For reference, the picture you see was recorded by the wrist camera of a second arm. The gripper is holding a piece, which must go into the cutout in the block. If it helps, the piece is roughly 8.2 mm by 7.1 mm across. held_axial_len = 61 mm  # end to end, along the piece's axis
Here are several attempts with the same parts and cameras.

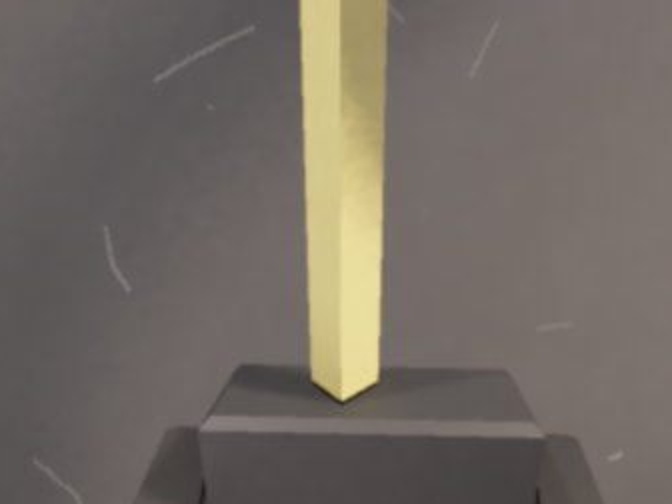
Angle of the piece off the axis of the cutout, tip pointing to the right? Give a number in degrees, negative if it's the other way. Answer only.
0

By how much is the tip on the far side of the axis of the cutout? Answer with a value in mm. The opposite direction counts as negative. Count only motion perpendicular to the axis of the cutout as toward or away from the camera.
0.0

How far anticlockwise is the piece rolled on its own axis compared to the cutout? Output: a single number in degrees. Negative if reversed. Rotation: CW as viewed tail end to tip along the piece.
0

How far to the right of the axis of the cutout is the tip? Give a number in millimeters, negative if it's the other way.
0.0

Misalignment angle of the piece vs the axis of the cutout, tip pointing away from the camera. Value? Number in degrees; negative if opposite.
0
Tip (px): [343, 389]

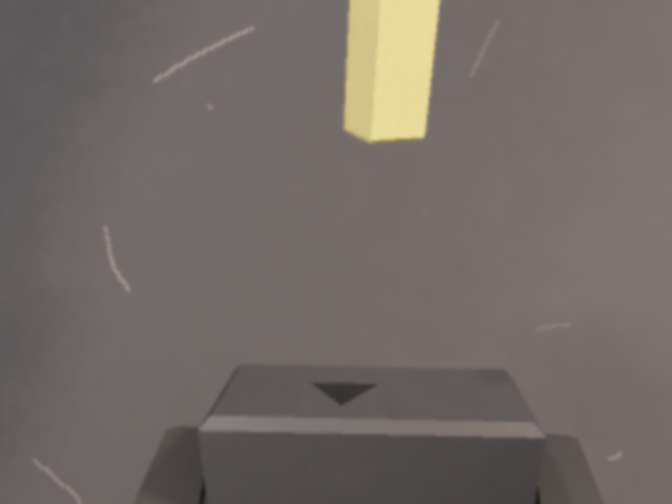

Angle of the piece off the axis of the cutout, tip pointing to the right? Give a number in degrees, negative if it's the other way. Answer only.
-3

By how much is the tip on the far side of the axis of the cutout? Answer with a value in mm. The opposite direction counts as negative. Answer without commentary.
-1.5

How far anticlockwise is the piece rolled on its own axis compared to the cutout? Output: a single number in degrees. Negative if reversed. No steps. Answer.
-10

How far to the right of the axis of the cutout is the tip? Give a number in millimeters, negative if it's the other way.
+3.7

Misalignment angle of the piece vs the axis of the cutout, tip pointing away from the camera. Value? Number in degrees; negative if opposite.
+6
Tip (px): [379, 139]

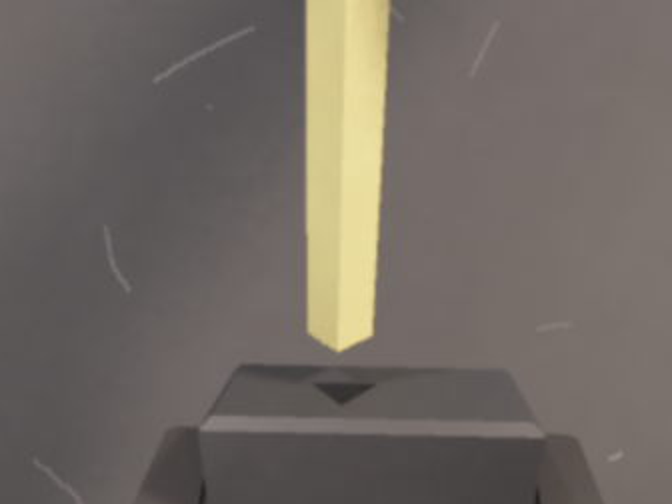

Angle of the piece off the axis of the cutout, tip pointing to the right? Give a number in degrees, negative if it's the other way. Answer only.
-2

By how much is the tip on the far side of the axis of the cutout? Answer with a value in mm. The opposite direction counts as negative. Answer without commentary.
+4.9

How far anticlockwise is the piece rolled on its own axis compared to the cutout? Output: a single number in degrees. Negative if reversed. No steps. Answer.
+1

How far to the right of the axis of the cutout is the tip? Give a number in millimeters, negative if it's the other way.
-0.5

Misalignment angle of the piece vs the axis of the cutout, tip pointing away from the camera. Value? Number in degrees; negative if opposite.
+1
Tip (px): [339, 342]

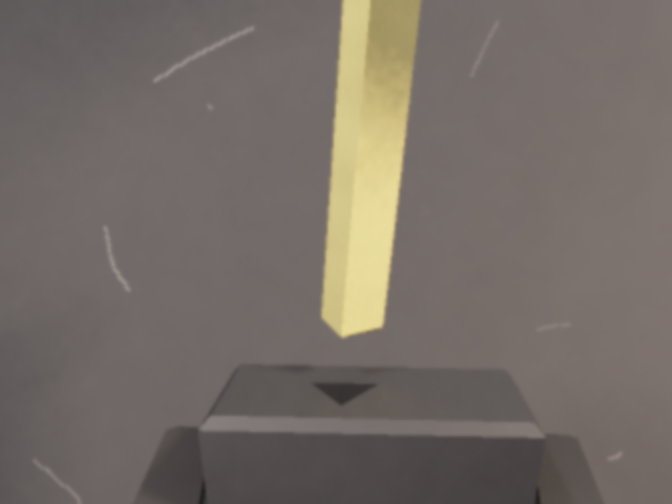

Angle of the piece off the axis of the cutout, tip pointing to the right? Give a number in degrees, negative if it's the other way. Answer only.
-5

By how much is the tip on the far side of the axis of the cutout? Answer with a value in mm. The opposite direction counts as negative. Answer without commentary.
+8.7

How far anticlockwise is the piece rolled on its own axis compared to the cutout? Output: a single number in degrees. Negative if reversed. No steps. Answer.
-8

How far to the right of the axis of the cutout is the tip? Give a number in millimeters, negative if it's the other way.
+0.6

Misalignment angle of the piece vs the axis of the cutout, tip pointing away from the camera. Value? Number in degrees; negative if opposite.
+1
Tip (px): [348, 329]

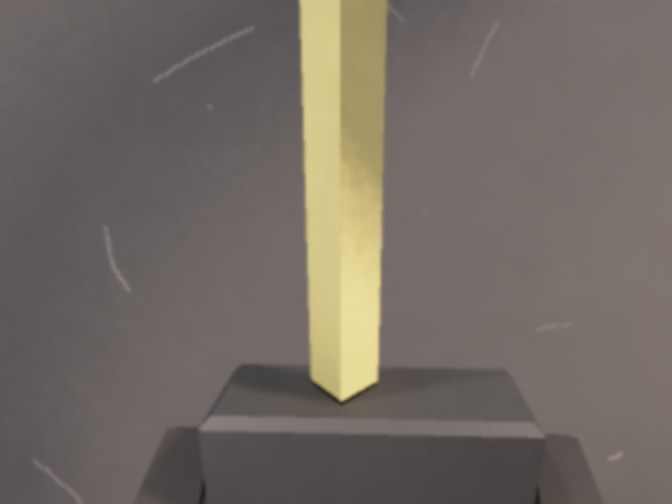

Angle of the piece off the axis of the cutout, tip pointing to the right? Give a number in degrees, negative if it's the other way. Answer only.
0

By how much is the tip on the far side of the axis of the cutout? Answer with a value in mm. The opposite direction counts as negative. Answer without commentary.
0.0

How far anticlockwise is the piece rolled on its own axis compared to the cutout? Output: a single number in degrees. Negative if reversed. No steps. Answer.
0

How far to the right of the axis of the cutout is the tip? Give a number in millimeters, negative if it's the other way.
0.0

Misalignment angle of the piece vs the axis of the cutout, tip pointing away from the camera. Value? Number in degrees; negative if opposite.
0
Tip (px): [343, 389]

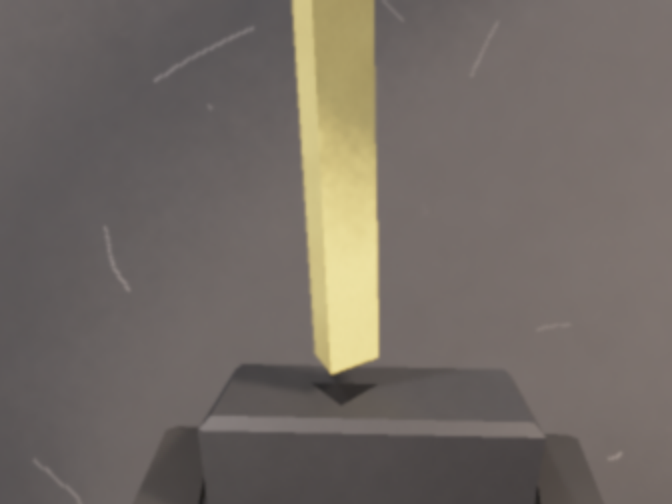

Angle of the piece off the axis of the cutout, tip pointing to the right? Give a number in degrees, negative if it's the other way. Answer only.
+2

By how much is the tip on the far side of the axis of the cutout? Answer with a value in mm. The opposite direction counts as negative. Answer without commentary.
+2.3

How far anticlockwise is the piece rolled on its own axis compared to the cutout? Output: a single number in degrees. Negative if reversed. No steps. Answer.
-12

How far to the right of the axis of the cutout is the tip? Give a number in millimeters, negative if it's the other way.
-0.2

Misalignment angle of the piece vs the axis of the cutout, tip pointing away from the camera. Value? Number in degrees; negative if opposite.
0
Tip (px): [341, 364]

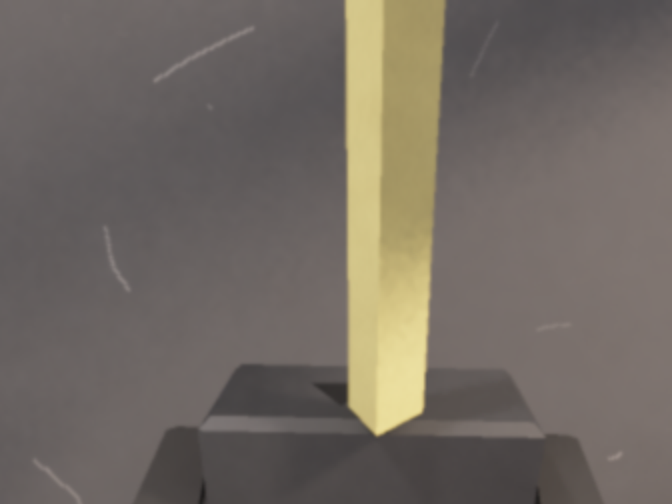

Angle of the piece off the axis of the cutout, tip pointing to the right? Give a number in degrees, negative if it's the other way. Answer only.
+1

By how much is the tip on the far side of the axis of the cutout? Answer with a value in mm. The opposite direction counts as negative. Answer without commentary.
-9.5

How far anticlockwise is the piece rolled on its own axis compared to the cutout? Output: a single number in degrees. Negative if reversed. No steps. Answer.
-8

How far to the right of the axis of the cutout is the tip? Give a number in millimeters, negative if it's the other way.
+4.6

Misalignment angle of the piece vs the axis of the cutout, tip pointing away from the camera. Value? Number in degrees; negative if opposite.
0
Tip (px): [382, 420]

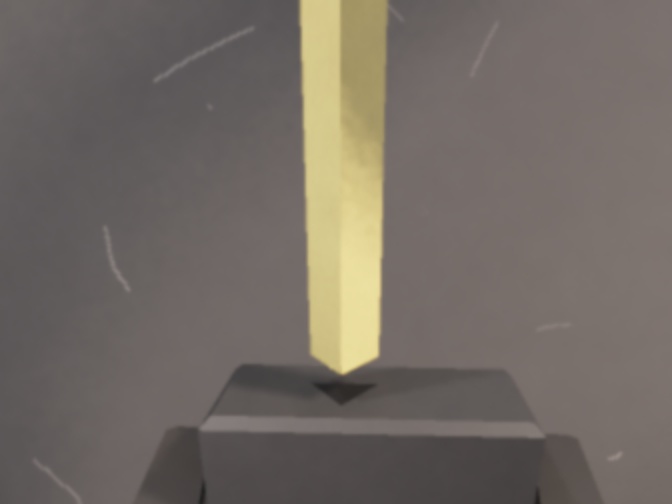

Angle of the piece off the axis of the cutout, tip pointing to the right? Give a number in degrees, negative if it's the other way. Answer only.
0

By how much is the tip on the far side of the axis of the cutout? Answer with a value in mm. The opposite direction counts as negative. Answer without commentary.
0.0

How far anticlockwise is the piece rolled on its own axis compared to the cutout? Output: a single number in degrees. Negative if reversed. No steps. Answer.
0

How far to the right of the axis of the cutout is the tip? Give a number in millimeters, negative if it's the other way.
0.0

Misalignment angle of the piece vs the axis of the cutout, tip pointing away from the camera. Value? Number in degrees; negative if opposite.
0
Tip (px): [343, 364]
